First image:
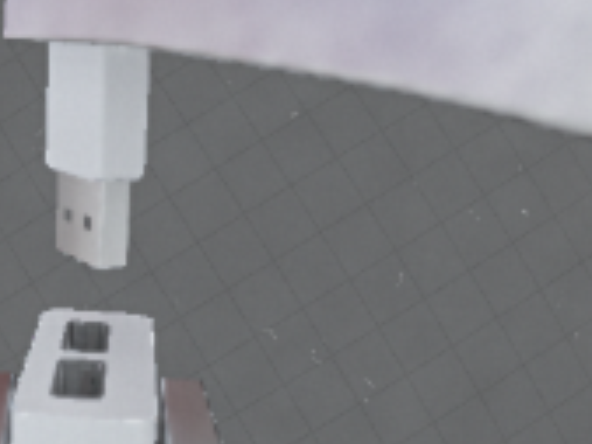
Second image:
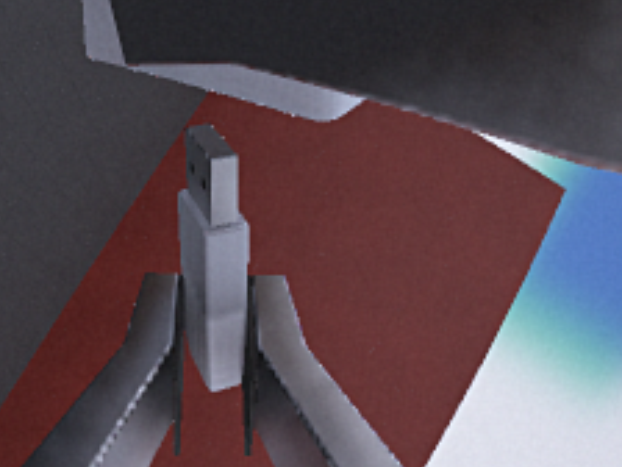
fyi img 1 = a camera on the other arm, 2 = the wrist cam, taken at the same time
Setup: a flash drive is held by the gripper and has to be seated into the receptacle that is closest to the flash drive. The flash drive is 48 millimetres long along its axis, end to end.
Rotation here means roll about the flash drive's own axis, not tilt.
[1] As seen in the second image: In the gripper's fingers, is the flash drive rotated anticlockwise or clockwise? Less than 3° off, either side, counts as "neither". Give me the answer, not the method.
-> Anticlockwise
